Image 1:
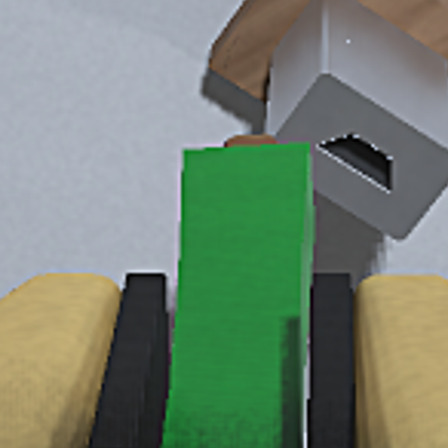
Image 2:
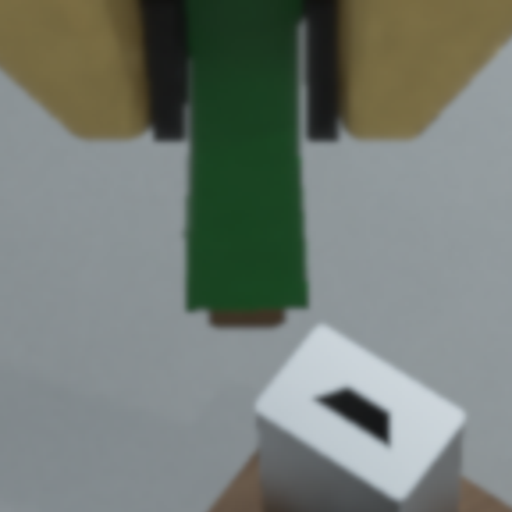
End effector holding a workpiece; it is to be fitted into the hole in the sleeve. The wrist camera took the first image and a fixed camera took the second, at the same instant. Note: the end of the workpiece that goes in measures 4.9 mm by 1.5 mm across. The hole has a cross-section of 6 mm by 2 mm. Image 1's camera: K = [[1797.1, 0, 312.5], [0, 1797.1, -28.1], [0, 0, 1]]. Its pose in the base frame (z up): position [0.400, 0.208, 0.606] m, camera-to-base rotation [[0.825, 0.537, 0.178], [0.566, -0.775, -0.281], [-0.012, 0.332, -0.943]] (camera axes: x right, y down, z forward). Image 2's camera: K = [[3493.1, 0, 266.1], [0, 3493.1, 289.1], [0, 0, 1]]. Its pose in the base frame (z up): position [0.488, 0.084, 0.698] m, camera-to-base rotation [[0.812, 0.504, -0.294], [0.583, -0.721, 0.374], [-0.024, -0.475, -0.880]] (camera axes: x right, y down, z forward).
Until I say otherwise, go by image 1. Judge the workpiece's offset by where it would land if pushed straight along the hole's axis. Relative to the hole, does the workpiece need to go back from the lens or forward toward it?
Back from the lens, 3.4 mm.
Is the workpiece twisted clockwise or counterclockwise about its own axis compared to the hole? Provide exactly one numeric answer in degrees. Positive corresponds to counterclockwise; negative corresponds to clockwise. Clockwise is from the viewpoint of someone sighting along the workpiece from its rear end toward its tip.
+38
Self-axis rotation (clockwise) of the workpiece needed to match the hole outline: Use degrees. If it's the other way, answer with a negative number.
+38
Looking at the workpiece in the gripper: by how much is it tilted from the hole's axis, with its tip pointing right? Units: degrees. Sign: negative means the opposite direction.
-1
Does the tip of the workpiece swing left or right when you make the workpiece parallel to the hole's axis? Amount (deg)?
1 deg right
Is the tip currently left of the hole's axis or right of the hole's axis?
left
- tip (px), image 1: (251, 142)
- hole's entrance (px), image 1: (363, 158)
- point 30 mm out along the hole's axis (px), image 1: (371, 409)
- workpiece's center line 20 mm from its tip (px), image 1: (243, 298)
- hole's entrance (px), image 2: (359, 411)
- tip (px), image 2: (246, 321)
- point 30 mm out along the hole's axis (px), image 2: (359, 176)
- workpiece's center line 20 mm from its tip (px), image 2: (245, 160)
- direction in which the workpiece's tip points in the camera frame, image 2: [0.00, 0.48, 0.88]
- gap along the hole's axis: 5.4 mm
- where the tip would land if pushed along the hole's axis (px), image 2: (249, 360)
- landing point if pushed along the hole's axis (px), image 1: (255, 108)
